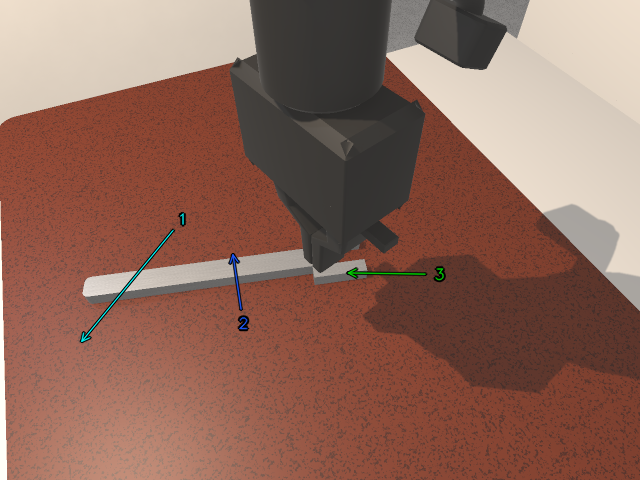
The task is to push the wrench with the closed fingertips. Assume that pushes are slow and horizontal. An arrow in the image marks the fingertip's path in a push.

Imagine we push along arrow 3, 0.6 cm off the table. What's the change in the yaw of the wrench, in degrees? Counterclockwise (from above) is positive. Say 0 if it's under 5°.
0
